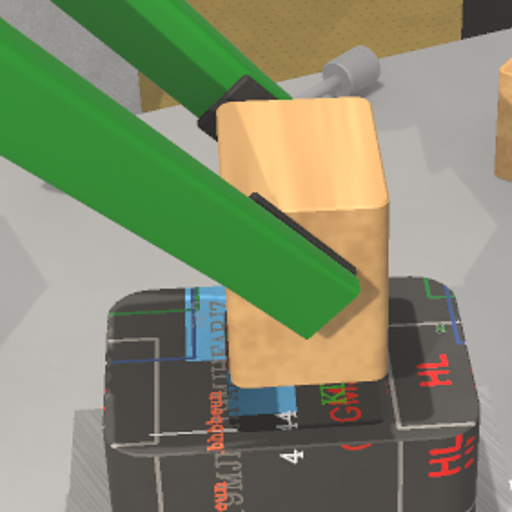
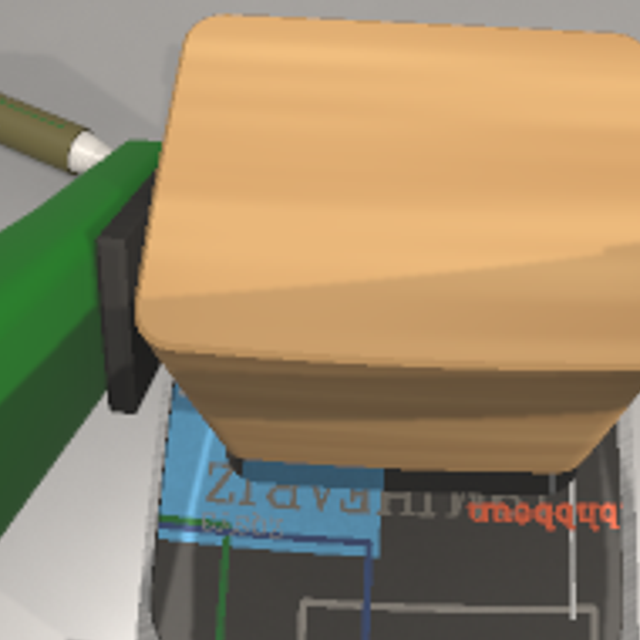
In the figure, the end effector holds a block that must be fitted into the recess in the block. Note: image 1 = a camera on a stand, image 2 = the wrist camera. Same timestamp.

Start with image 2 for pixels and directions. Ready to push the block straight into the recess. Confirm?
Yes. It's lined up and straight, so push it straight in.
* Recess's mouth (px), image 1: (304, 361)
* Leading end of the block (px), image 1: (303, 323)
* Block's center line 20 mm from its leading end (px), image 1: (301, 241)
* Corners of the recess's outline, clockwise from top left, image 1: (223, 305), (373, 297), (393, 423), (229, 433)
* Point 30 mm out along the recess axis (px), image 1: (301, 241)
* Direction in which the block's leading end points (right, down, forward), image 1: [-0.03, 0.81, 0.58]
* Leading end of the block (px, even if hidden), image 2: (407, 339)
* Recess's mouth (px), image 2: (405, 364)
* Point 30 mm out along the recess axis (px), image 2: (409, 275)
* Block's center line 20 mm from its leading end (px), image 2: (409, 275)
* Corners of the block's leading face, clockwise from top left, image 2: (248, 214), (576, 229), (584, 469), (221, 453)
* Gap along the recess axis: 10 mm
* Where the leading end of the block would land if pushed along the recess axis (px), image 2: (406, 364)
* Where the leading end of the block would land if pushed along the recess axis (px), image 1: (304, 362)
